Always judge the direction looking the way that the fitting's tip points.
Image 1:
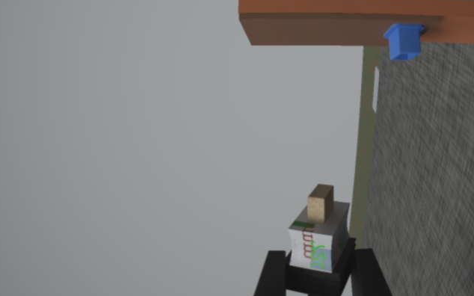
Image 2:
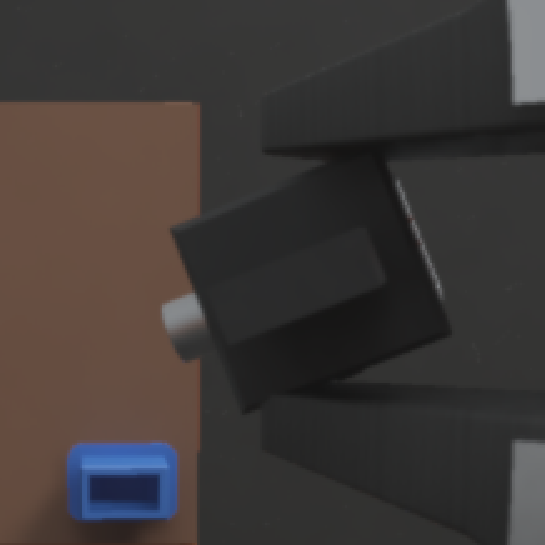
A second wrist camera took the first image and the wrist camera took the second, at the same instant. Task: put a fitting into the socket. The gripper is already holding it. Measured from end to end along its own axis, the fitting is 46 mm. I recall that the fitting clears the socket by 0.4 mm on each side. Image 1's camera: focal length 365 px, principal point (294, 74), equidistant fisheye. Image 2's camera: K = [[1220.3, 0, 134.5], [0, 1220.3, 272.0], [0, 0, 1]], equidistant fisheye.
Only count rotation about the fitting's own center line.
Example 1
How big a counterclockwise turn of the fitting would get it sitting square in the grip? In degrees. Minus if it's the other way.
-21
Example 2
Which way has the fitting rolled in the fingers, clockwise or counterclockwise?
counterclockwise
